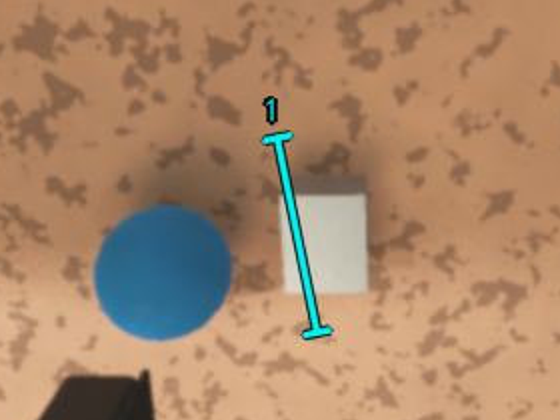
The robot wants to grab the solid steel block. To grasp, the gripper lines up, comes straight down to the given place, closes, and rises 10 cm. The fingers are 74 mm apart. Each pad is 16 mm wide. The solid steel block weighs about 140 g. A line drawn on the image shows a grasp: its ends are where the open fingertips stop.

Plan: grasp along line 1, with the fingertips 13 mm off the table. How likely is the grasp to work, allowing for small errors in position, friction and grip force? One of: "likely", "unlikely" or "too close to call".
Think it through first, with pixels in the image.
Open fingertips: (277, 138) and (317, 332)
Way in: clear.
The fingers overlap it by 5 mm from their tips.
Width at the pads: 37 mm
Once gripped, the pads press on it head-on.
Weight: about 140 g
Center of mass: (326, 233), 9 mm horizontally from the middle of where it's gripped
The pads can hold that.
Answer: likely
